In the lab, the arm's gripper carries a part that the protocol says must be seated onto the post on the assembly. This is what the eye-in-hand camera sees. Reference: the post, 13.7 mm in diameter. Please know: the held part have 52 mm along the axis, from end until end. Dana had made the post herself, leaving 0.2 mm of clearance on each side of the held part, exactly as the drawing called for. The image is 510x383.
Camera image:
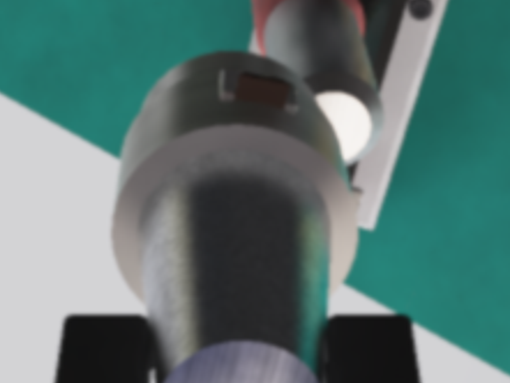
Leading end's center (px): (231, 138)
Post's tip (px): (330, 128)
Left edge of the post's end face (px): (291, 133)
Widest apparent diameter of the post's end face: 79 px
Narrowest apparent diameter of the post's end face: 69 px
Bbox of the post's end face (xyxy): [291, 93, 369, 162]
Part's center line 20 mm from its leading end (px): (234, 219)
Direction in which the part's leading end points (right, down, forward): [-0.02, -0.49, 0.87]
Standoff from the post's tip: 2 mm
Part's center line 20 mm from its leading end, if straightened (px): (235, 226)
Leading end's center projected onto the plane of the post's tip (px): (230, 130)
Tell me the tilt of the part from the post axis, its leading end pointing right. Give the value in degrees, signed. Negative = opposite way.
0
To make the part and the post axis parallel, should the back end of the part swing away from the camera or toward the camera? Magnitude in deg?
Away, 2°
